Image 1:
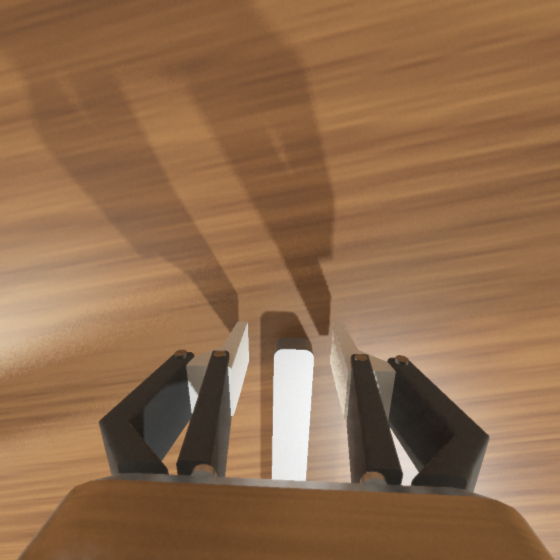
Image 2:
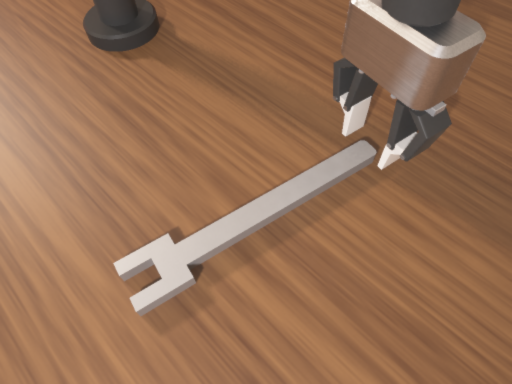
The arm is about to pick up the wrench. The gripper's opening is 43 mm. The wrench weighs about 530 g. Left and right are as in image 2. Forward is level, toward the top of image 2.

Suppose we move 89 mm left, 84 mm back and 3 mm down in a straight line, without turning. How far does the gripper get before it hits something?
About 75 mm
